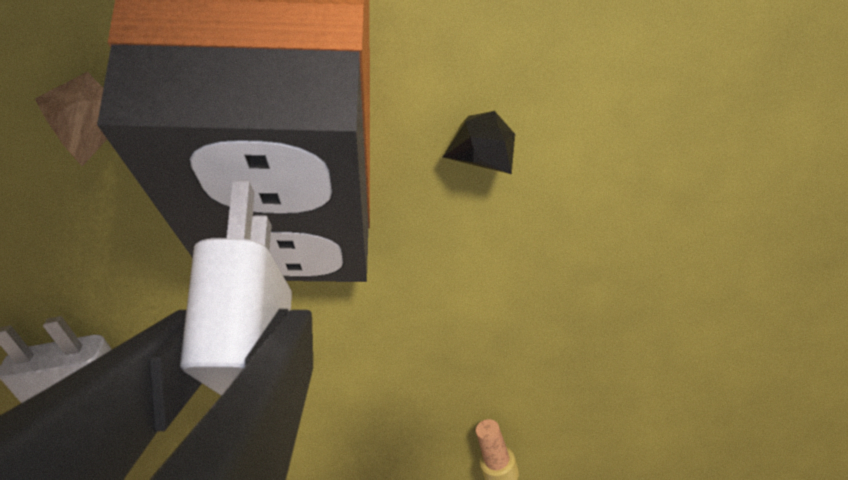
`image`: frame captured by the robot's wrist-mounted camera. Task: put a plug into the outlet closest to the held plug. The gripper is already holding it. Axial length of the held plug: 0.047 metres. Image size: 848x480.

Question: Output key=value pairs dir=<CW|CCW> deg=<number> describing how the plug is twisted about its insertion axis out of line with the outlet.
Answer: dir=CCW deg=3
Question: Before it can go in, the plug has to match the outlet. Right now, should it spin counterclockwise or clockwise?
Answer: clockwise
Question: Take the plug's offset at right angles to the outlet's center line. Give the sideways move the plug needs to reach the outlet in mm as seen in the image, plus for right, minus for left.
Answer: +2 mm
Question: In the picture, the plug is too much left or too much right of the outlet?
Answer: Too much left
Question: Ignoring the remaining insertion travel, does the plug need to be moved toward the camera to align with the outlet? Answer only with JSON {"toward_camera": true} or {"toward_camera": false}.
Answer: {"toward_camera": true}
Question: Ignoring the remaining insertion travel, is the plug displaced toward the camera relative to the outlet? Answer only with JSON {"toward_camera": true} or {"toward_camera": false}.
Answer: {"toward_camera": false}
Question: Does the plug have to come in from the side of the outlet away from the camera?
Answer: Yes
